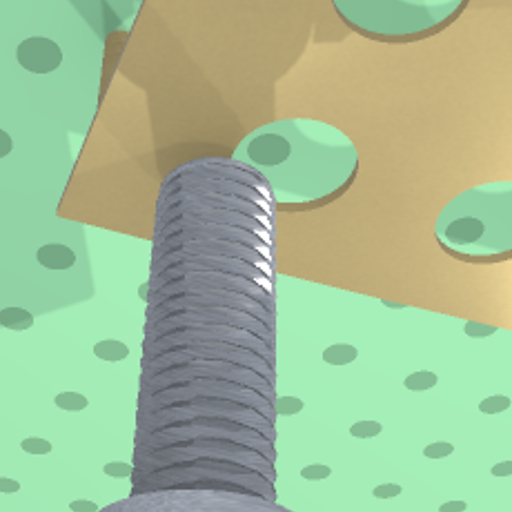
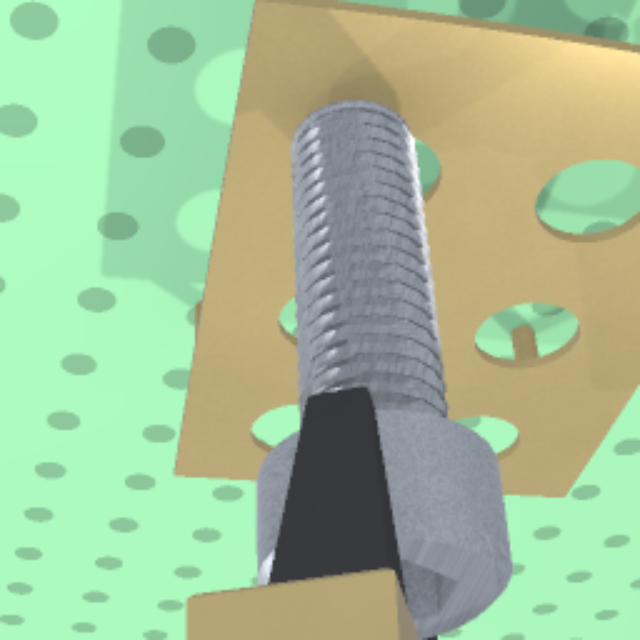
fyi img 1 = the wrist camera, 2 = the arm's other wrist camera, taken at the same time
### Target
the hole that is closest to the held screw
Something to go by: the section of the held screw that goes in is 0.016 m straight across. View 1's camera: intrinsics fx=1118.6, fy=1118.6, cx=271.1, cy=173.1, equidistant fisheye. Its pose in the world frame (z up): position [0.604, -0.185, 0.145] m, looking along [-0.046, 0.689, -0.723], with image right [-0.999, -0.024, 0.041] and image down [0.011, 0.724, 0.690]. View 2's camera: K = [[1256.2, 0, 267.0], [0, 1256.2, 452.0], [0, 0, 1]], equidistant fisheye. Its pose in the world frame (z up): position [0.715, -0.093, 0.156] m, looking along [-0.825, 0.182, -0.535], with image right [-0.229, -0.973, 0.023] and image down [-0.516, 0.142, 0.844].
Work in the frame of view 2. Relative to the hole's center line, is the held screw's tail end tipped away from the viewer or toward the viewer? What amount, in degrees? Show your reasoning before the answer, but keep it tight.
Tip at (352, 143)
30 mm back along its center line: (366, 321)
If it were straight, that would be at (370, 328)
The difference has a component of 6.6 px toward the viewer
At about 5.48 px/mm, that's 6.6 / 5.48 = 1.2 mm
Its tail end leans asin(1.2 / 30) = 2° that way, so its tip points away from the viewer
Answer: 2° toward
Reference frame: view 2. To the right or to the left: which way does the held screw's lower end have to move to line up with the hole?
right
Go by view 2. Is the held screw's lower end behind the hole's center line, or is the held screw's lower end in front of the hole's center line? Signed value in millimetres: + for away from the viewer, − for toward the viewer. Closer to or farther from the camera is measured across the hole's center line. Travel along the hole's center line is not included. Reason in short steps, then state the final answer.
View 2: tip at (352, 143), hole at (378, 177)
View 1: tip at (216, 196), hole at (294, 167)
Let g be the gap along the axis, d the offset away from view 2's camera, and s the offset to the right in view 2
s ≈ -2.9 mm
In view 2 it looks -4.7 mm out along the axis: 0.71 g + 0.7 d + 0.01 s = -4.7
In view 1 it looks -10.6 mm across the axis (right is positive): 0.98 d + 0.19 s = -10.6
Solving: g = 3.5 mm, d = -10.3 mm
Answer: -10.3
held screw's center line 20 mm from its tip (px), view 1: (210, 314)
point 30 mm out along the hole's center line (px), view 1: (308, 345)
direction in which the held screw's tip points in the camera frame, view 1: [0.00, -0.69, 0.72]
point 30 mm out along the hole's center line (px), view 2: (397, 354)
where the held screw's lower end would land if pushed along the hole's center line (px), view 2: (350, 124)
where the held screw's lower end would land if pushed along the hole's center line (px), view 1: (216, 178)
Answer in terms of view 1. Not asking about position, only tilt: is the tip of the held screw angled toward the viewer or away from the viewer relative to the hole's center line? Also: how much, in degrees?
0°
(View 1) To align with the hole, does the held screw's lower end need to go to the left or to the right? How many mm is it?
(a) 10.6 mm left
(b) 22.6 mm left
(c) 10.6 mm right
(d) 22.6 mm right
c
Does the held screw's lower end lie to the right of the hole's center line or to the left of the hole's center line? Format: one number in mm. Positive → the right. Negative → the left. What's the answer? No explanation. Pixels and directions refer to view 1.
-10.6
